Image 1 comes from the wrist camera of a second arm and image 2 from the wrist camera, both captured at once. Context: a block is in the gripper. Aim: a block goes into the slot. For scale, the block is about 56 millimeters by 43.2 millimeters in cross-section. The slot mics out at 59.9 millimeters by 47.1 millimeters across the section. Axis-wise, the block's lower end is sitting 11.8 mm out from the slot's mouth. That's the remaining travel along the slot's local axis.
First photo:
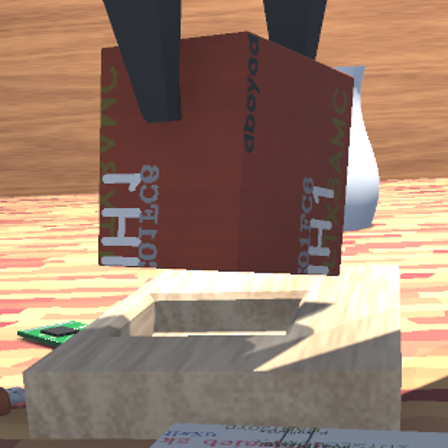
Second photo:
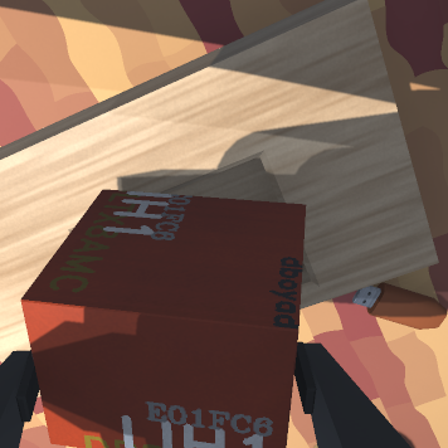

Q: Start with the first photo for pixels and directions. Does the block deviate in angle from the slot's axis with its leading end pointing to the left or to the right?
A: Left

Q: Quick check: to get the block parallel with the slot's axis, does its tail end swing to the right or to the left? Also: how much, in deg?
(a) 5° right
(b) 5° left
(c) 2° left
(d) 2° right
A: b

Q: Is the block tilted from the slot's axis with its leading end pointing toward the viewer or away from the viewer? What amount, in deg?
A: 8° toward

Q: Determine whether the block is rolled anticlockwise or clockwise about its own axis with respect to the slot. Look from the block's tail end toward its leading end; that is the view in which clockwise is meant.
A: Clockwise

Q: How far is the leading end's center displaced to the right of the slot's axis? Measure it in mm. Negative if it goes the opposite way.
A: 4.2

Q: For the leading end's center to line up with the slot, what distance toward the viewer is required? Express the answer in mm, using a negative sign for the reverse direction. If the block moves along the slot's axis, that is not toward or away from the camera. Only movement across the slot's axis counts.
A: -4.7

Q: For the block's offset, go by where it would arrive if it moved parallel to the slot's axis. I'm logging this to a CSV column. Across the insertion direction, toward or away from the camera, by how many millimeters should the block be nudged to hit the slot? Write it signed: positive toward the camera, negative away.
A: -4.7
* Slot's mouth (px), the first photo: [210, 311]
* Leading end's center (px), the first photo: [224, 271]
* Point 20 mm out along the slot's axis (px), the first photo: [207, 239]
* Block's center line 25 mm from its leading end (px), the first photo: [228, 175]
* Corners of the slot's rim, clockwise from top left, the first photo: [102, 335], [154, 294], [302, 291], [282, 332]
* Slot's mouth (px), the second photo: [197, 259]
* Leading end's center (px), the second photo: [202, 262]
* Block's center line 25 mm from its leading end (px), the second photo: [184, 315]
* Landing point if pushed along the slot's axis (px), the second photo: [202, 242]
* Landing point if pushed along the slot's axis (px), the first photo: [225, 313]
